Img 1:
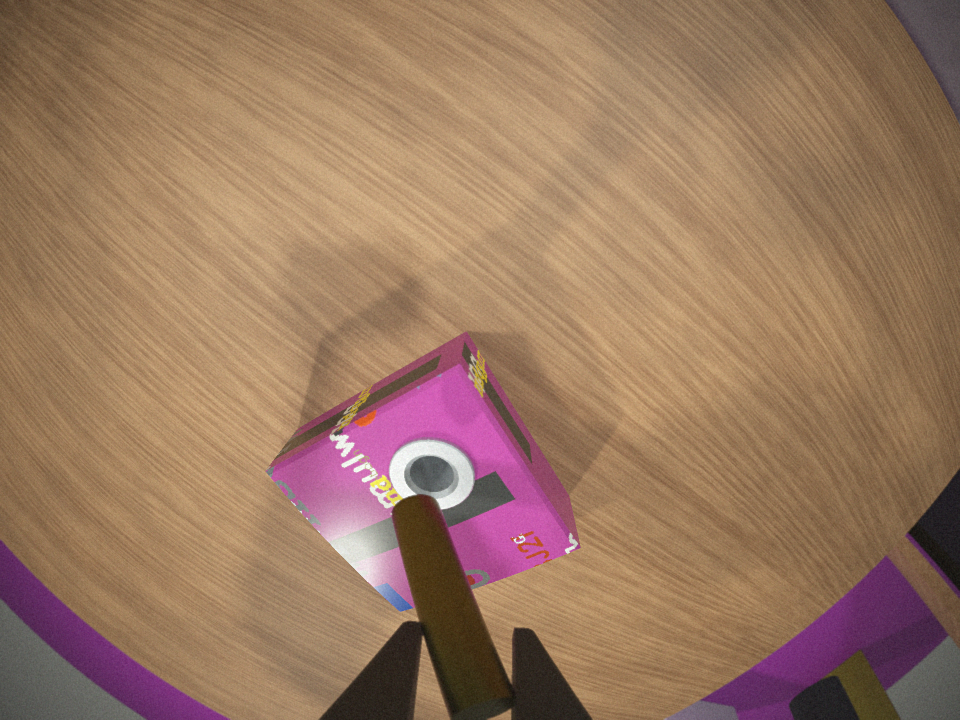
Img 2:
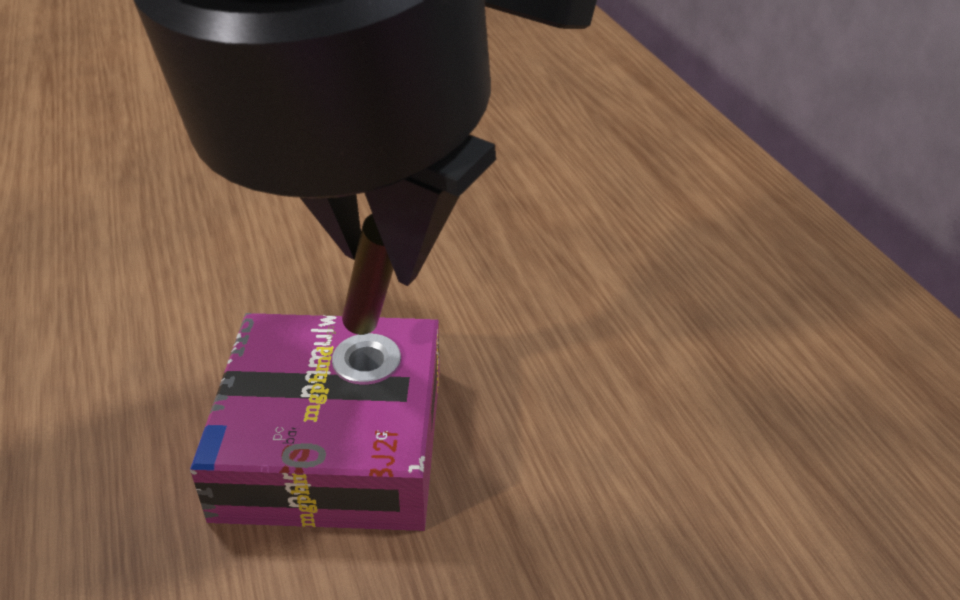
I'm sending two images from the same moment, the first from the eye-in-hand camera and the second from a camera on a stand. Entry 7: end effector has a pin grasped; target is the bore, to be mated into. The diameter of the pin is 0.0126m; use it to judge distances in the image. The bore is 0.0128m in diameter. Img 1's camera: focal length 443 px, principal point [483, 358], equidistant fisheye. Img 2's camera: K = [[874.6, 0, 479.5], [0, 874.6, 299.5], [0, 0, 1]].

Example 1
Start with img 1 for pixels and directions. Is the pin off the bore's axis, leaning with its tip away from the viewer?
no

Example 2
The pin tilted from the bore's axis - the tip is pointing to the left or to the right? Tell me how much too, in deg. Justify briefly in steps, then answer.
Tip at [415, 512]
50 mm back along its center line: [478, 695]
If it were straight, that would be at [375, 689]
The difference has a component of 103.9 px to the right
At about 5.76 px/mm, that's 103.9 / 5.76 = 18.0 mm
Its rear end leans asin(18.0 / 50) = 21° that way, so its tip points to the left
Answer: 21 degrees left

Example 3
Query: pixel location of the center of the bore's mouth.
[431, 477]

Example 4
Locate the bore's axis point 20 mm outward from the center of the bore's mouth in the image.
[421, 524]

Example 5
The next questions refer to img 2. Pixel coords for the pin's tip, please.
[360, 319]

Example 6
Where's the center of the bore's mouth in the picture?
[366, 356]

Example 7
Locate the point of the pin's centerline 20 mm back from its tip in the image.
[368, 288]

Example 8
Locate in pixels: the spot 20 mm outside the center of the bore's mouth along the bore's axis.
[362, 314]

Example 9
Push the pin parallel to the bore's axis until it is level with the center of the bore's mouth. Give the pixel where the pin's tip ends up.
[363, 352]

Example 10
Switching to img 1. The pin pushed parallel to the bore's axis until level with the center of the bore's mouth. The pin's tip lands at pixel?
[424, 475]

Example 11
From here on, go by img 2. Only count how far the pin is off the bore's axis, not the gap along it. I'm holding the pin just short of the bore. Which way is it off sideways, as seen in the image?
Left.

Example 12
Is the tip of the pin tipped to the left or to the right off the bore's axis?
left

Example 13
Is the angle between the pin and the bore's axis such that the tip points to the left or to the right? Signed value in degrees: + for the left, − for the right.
10
